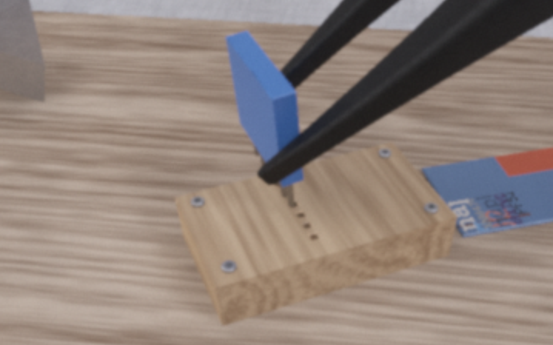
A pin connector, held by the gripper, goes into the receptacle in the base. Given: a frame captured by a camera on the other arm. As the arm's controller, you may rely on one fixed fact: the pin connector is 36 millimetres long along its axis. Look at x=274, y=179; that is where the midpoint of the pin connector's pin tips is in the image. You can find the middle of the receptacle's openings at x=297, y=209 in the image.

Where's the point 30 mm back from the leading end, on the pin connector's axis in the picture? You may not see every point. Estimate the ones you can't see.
x=261, y=84

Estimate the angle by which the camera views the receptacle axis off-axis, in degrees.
51.2°

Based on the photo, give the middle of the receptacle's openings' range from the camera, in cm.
18.6 cm

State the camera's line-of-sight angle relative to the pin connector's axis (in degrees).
50.8°

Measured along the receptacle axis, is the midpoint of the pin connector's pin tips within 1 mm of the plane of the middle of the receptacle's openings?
no

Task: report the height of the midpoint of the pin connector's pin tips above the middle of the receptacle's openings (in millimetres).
5.4 mm

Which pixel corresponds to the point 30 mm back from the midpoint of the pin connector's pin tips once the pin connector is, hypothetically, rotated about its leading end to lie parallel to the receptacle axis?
x=267, y=80

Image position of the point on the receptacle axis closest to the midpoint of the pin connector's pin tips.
x=296, y=194

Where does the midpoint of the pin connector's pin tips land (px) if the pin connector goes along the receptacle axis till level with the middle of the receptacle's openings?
x=275, y=194

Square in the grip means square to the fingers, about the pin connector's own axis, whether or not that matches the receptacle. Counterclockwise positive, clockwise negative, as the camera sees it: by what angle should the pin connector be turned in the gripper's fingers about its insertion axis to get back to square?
-19.0°

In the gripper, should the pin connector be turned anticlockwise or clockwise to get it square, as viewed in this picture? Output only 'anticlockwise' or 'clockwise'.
clockwise

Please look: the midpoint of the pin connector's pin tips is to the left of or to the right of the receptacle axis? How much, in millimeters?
left, 6.2 mm

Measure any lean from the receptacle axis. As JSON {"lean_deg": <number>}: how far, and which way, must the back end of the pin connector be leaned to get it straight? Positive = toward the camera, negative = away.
{"lean_deg": -3.2}

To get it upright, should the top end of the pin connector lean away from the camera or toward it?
away

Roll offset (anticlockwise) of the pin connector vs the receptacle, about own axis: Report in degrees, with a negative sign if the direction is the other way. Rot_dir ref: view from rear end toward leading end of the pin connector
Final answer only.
1.8

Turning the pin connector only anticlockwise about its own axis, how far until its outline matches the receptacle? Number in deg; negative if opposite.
-1.8

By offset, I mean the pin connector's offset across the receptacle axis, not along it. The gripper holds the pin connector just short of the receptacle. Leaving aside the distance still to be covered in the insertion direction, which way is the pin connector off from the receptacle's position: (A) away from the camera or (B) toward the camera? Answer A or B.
A

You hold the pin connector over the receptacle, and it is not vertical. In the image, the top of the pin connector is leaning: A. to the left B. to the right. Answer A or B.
A

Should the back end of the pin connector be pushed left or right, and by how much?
Right, 2.7°
